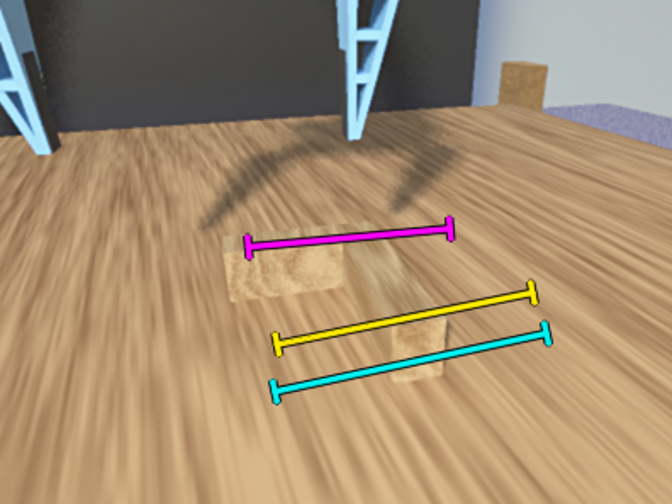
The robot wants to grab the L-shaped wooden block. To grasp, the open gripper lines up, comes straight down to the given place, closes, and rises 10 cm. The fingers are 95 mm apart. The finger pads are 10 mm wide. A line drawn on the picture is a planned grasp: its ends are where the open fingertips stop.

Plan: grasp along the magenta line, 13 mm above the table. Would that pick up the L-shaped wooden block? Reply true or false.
false
